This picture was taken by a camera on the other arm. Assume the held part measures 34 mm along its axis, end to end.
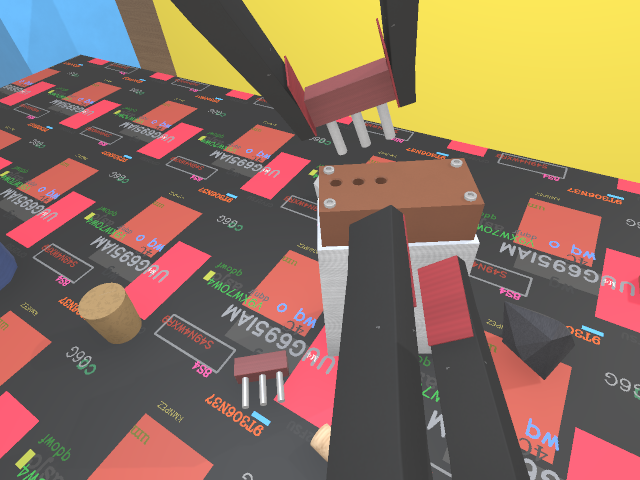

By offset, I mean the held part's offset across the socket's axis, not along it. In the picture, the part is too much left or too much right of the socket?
Too much right

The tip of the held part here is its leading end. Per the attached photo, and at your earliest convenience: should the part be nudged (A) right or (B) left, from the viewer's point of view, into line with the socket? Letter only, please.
B

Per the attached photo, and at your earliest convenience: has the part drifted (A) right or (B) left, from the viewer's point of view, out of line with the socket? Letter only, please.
A

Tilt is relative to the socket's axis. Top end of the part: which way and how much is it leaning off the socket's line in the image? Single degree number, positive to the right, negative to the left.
-17°

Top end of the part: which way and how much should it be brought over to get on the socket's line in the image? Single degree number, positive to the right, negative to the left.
17°

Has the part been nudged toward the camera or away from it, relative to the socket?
Toward it

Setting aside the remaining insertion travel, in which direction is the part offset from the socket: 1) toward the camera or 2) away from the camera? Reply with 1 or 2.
1
